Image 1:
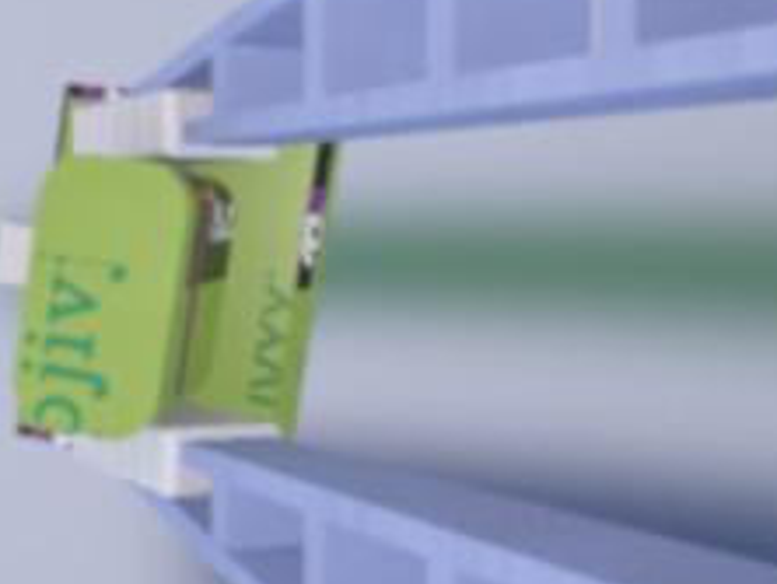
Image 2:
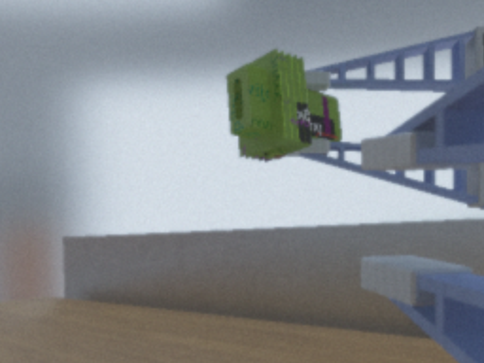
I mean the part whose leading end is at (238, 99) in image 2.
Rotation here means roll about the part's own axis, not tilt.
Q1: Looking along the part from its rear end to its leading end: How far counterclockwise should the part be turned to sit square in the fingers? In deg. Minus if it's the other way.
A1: 9

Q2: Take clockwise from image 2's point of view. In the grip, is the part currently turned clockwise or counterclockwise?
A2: Counterclockwise

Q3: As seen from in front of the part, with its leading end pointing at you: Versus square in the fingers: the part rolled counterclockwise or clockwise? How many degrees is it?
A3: Counterclockwise, 9 degrees

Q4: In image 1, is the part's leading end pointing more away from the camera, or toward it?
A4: Away
